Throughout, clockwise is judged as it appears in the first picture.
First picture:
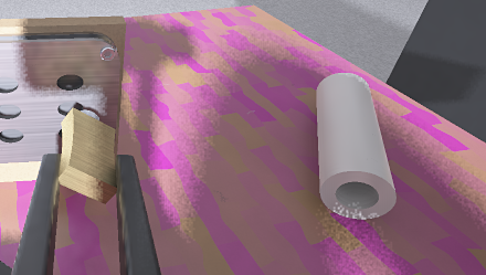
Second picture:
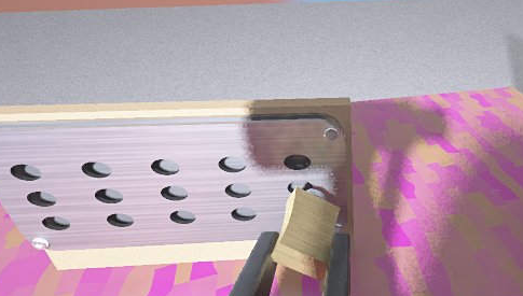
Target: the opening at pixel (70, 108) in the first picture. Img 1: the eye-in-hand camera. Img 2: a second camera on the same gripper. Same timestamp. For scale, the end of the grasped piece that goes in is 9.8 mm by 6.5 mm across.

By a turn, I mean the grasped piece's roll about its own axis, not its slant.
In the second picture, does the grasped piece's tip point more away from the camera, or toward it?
Away
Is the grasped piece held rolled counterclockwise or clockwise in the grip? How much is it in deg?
Clockwise, 32 degrees
